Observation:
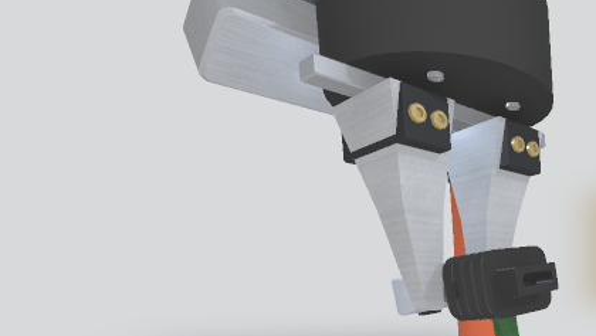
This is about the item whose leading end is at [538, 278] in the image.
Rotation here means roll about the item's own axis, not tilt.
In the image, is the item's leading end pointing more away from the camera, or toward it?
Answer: toward

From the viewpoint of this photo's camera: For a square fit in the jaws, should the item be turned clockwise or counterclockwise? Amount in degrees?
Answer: clockwise, 8°

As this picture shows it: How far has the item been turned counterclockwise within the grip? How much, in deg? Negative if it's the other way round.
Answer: 8
